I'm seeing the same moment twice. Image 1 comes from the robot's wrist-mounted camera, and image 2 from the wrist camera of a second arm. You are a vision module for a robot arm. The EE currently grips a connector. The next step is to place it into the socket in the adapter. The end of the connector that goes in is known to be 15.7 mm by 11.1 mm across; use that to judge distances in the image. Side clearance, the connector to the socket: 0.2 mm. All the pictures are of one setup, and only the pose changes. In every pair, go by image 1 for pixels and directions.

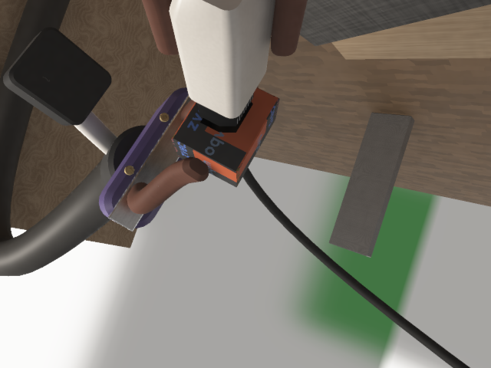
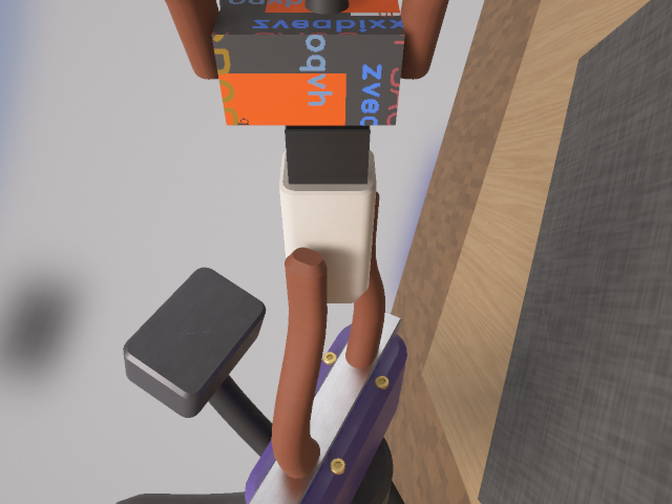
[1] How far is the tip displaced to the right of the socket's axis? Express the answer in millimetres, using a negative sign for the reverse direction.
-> 0.1

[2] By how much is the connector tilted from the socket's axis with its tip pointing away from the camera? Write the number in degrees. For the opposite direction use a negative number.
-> 0.1

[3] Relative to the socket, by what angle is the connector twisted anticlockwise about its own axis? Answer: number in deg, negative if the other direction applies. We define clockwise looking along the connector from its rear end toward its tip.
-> 0.0
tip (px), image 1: [228, 103]
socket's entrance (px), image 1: [228, 110]

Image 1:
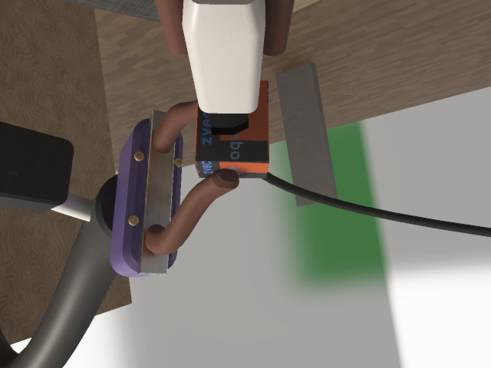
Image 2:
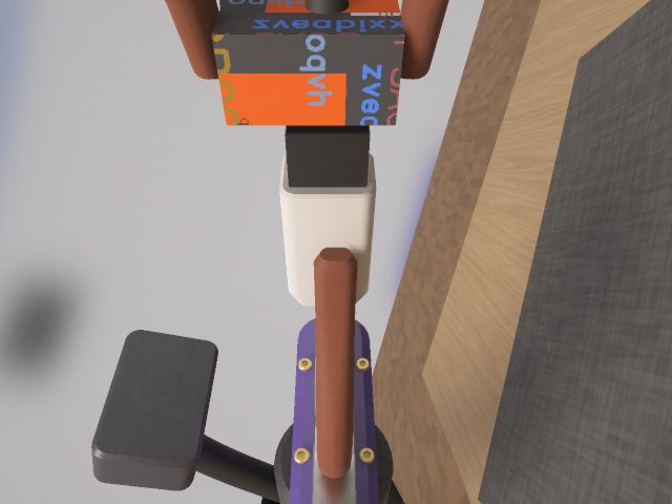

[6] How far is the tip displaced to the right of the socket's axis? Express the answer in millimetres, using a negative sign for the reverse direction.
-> 0.0

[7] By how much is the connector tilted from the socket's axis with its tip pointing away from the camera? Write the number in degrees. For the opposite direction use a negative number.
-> 0.0

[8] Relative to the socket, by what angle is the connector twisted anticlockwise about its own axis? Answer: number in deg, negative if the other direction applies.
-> 0.0
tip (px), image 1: [229, 104]
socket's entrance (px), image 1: [230, 111]

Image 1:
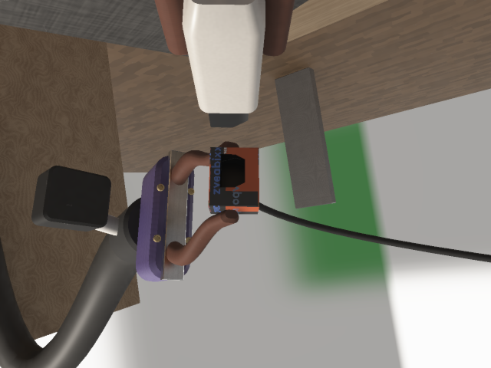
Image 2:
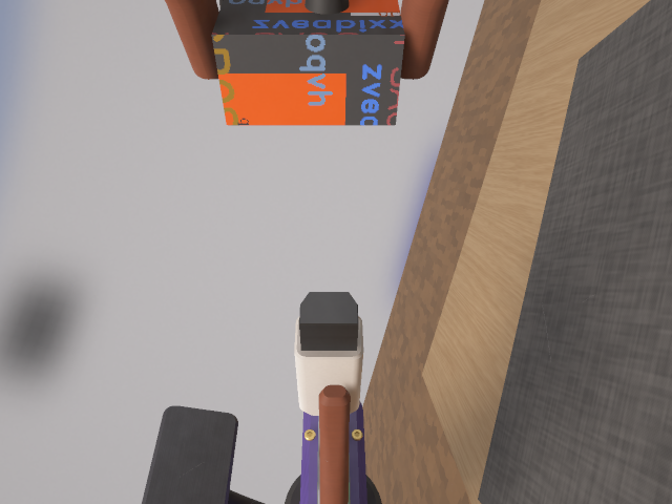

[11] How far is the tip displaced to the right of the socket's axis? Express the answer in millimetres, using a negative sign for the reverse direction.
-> 0.2

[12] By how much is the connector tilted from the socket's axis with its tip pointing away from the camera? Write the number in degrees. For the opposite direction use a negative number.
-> 0.0

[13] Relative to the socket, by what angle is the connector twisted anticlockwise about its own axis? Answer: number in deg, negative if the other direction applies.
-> 0.0
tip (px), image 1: [229, 104]
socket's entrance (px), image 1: [232, 170]

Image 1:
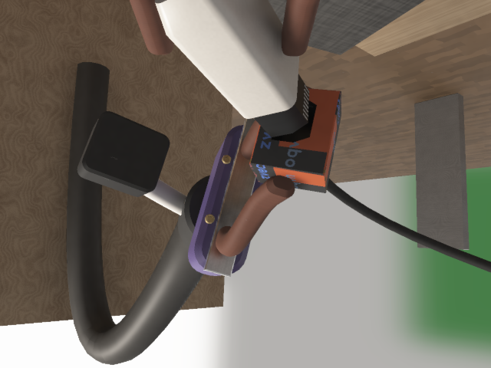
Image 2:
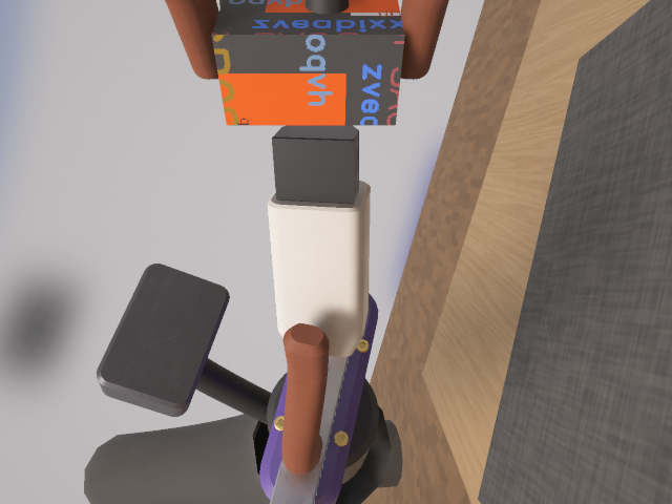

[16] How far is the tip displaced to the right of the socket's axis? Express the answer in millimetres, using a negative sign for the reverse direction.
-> -0.7

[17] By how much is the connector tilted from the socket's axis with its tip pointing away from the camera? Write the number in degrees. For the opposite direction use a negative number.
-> -8.1

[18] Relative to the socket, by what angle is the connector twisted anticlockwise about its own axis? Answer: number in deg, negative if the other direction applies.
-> 9.9
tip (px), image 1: [290, 111]
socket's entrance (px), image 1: [294, 118]

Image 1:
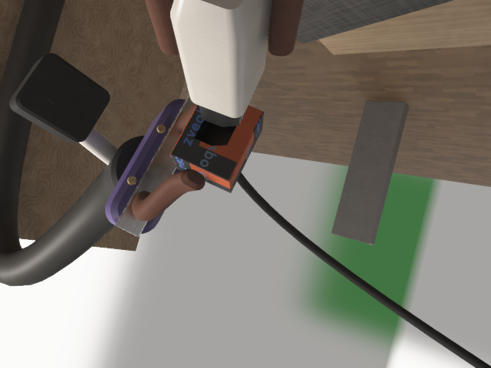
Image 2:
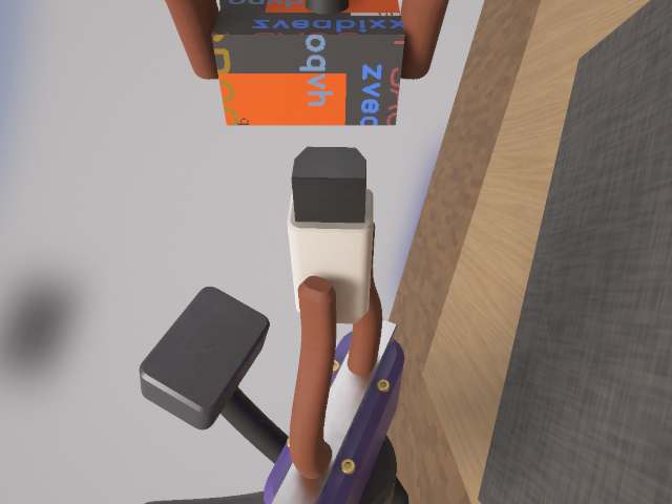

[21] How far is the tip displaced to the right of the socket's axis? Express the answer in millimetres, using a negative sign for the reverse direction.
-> 4.1

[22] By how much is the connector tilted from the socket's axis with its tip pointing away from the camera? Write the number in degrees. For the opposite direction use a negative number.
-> -0.6

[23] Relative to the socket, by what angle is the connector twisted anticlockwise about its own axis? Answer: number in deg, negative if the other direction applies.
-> 2.8
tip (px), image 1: [229, 104]
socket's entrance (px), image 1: [219, 125]
